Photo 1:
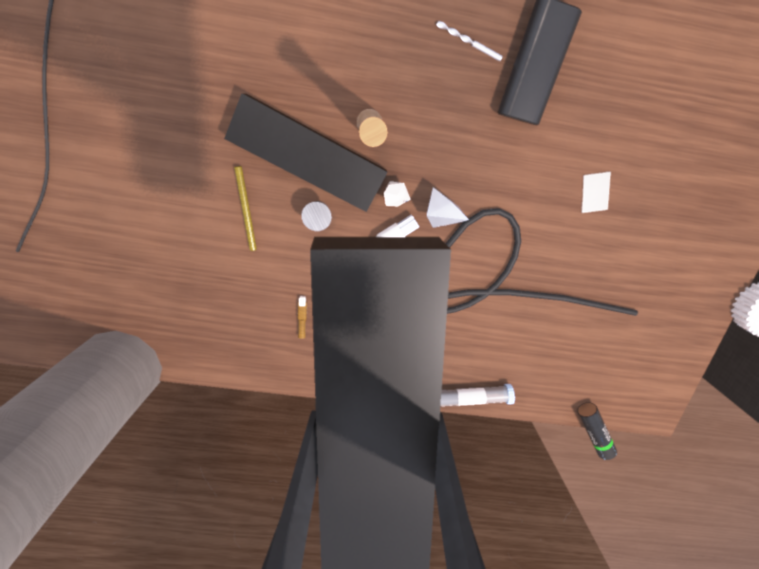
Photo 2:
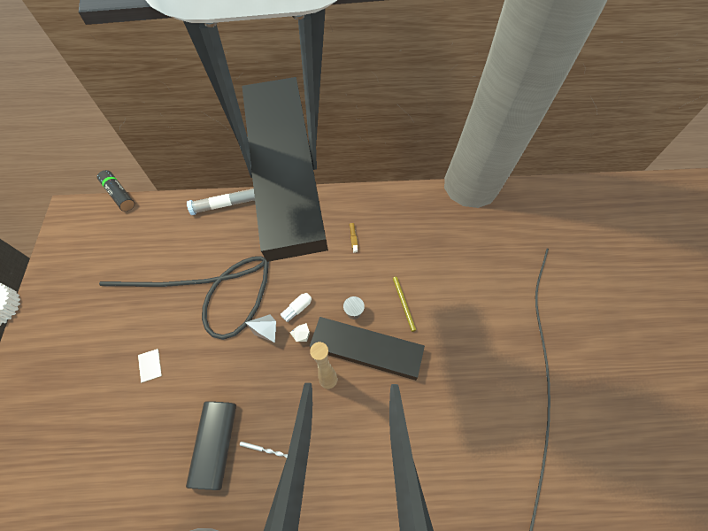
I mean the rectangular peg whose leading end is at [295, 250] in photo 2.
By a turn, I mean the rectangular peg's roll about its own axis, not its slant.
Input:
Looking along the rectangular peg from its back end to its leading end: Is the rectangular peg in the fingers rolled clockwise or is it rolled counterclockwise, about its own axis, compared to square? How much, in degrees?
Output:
clockwise, 4.4 deg
